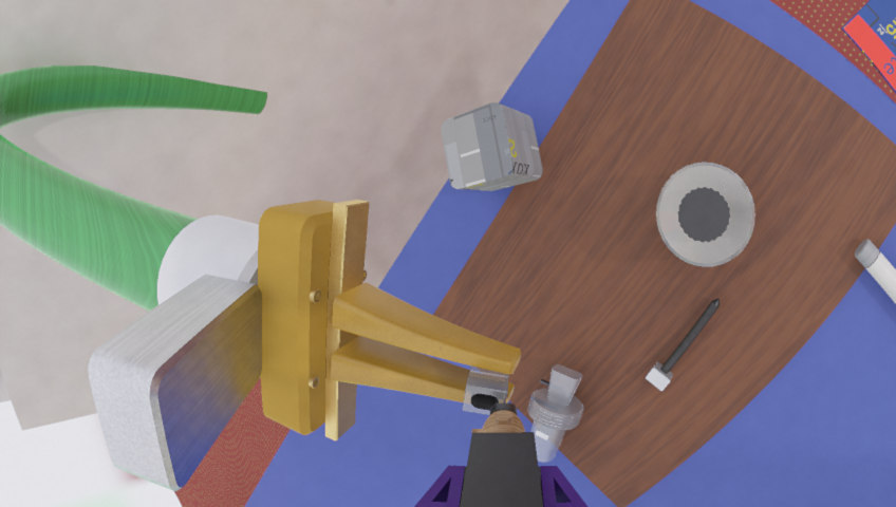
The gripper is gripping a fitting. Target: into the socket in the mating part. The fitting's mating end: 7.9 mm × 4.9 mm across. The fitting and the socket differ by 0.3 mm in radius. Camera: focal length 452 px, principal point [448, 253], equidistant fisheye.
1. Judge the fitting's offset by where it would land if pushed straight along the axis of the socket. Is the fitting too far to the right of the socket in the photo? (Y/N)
Y
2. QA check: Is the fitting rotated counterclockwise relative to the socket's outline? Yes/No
Yes
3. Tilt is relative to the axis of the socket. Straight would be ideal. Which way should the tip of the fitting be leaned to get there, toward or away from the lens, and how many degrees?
Toward the lens, 9°
